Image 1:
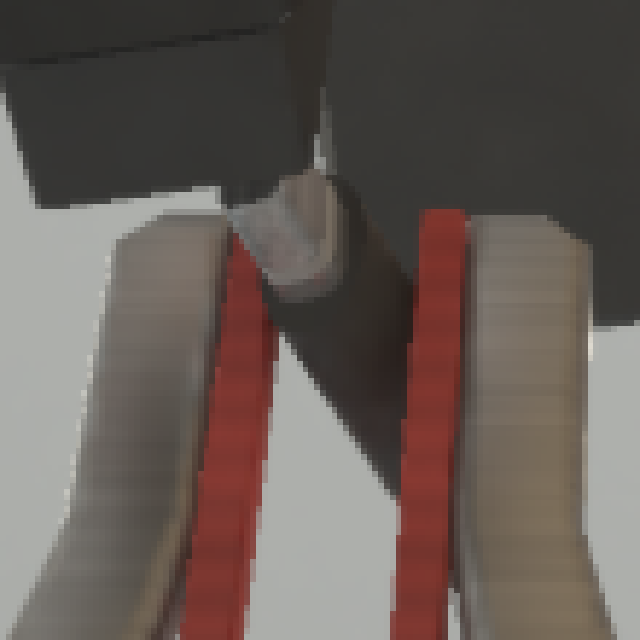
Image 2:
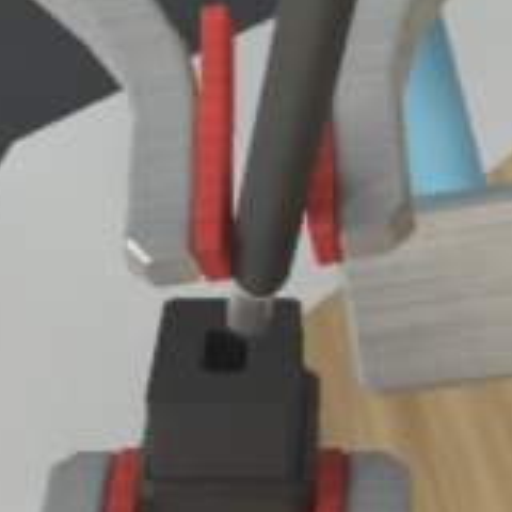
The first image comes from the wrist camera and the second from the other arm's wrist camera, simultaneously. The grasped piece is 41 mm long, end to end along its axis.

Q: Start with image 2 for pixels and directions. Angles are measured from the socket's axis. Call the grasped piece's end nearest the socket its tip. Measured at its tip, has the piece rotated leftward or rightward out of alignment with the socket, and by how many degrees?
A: Leftward, 10.5°
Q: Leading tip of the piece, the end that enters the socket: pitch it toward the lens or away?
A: Toward the lens
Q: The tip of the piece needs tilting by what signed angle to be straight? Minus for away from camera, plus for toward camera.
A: +11.6°
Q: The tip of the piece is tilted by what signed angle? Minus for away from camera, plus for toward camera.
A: -11.6°
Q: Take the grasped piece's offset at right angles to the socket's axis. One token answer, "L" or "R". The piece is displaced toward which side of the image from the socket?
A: R
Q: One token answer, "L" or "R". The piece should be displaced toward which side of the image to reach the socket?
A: L
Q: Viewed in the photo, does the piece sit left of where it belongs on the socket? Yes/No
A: No
